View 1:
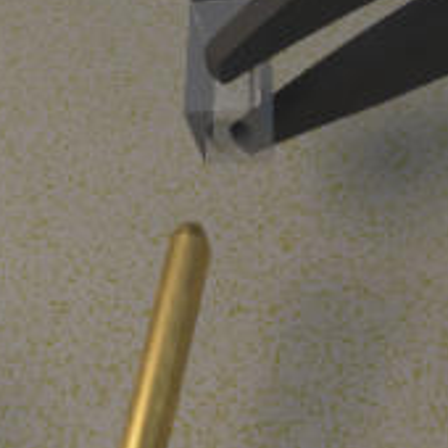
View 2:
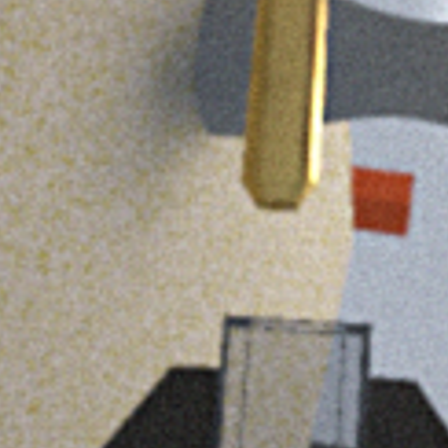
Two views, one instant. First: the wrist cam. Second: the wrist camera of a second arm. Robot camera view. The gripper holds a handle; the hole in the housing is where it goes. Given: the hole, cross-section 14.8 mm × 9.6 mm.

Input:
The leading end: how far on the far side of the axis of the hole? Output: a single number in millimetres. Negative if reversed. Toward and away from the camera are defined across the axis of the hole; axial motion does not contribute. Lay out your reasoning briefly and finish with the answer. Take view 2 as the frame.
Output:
View 2: leading end at [276, 205], hole at [296, 325]
View 1: leading end at [194, 229], hole at [230, 138]
Let g be the gap along the axis, d the offset away from view 2's camera, and s the offset to the right in view 2
s ≈ -4.4 mm
In view 2 it looks 19.8 mm out along the axis: 0.99 g - 0.12 d = 19.8
In view 1 it looks -7.1 mm across the axis (right is positive): -0.98 d - 0.2 s = -7.1
Solving: g = 21.0 mm, d = 8.1 mm
Final answer: 8.1
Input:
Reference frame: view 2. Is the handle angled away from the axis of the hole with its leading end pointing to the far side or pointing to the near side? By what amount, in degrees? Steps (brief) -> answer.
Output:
Leading end at [276, 205]
30 mm back along its center line: [287, 55]
If it were straight, that would be at [288, 43]
The difference has a component of 10.2 px to the far side
At about 2.36 px/mm, that's 10.2 / 2.36 = 4.3 mm
Its rear end leans asin(4.3 / 30) = 8° that way, so its leading end points to the near side
Final answer: 8° to the near side
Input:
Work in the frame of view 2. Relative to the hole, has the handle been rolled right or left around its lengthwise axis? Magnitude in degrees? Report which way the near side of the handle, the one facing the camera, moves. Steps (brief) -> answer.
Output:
Across its leading end, its midline runs from [254, 203] to [299, 207]
Matched to the hole, that would run from [254, 204] to [299, 206]
So it's rolled about 2° right
Final answer: 2° right
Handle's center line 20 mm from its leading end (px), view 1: [175, 314]
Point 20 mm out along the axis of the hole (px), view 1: [227, 215]
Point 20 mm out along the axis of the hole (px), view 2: [304, 199]
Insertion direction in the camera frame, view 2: [-0.06, 0.96, -0.28]
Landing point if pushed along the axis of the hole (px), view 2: [268, 330]
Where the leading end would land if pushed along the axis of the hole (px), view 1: [199, 151]
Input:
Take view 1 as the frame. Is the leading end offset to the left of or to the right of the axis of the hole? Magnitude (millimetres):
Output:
6.9 mm left
